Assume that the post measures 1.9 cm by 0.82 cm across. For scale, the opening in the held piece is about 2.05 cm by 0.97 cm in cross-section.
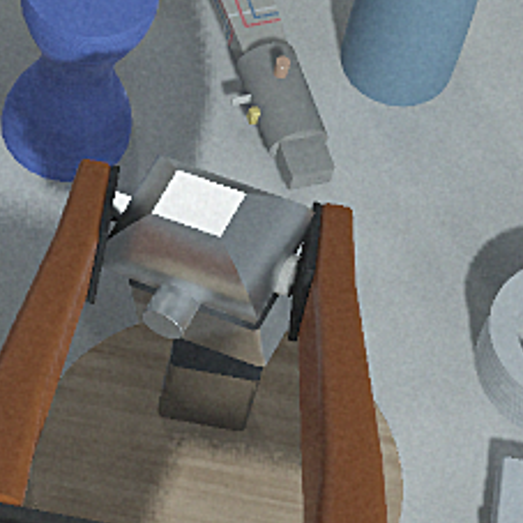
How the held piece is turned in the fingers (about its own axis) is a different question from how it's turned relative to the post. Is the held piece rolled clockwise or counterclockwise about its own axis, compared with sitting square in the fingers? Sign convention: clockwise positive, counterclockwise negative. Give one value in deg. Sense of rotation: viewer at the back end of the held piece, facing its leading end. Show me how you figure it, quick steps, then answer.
Across its leading end, its midline runs from [156, 286] to [285, 333]
Square in the fingers, that would run from [148, 305] to [292, 313]
So it's rolled about 19° clockwise
Answer: 19
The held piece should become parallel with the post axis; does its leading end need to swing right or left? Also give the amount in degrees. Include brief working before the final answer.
Leading end at [219, 309]
30 mm back along its center line: [203, 227]
If it were straight, that would be at [241, 231]
The difference has a component of 37.6 px left
At about 5.14 px/mm, that's 37.6 / 5.14 = 7.3 mm
Its back end leans asin(7.3 / 30) = 14° that way, so its leading end points right
Answer: Left, 14°
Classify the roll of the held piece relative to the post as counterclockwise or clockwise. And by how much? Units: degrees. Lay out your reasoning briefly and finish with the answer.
Across its leading end, its midline runs from [156, 286] to [285, 333]
Matched to the post, that would run from [148, 305] to [292, 313]
So it's rolled about 19° clockwise
Answer: Clockwise, 19°
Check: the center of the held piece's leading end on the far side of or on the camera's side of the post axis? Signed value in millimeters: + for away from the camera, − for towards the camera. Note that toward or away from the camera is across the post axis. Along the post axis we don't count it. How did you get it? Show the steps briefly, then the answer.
Leading end at [219, 309], post at [217, 357]
Gap along the axis ≈ 13.1 mm
Pushed straight on, it lands at [211, 341]
Its miss has a component of 13.1 px away from the camera
Scale that way ≈ 4.13 px/mm
Offset = 13.1 / 4.13 = 3.2 mm
Answer: 3.2
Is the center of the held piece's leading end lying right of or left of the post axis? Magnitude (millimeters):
Left, 2.1 mm
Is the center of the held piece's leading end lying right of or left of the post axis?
Left
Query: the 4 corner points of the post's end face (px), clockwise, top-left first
[174, 331], [265, 348], [260, 382], [169, 365]
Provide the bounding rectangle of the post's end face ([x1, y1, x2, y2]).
[169, 331, 265, 382]
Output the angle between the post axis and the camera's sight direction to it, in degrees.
31°
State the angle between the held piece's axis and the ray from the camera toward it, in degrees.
33°
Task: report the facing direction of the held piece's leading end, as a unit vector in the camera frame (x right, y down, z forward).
[0.23, 0.51, 0.83]
